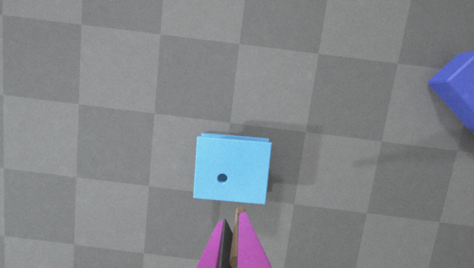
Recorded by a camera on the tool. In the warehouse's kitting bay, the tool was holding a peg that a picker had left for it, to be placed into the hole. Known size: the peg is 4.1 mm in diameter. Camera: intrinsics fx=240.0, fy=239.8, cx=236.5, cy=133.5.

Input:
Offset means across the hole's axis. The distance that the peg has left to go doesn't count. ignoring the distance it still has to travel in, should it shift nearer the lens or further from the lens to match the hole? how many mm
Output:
nearer the lens, 7.8 mm
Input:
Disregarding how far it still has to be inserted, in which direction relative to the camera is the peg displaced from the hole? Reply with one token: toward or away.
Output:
away
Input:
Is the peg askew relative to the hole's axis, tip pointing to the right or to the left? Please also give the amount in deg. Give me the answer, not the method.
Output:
2 degrees right
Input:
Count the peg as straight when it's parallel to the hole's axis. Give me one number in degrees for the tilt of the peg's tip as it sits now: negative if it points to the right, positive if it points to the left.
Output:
-2°
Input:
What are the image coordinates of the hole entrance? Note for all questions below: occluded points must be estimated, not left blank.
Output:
(222,178)
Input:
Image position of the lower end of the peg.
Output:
(240,211)
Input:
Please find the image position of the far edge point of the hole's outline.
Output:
(221,183)
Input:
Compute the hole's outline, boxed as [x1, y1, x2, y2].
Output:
[217, 173, 227, 183]
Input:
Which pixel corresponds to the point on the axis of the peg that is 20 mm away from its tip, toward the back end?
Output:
(238,239)
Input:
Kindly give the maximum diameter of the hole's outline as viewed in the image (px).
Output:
10
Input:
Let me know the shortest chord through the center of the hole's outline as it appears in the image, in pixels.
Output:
10
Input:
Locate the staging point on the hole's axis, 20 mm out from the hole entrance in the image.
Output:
(218,194)
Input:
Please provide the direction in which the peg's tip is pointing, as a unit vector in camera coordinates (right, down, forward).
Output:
[0.06, -0.15, 0.99]
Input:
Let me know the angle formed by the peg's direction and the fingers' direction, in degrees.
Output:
3
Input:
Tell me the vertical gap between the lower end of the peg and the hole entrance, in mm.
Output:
15.8
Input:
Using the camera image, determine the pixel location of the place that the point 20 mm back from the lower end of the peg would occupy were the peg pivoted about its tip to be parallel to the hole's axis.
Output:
(240,238)
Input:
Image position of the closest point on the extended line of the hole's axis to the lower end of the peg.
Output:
(219,190)
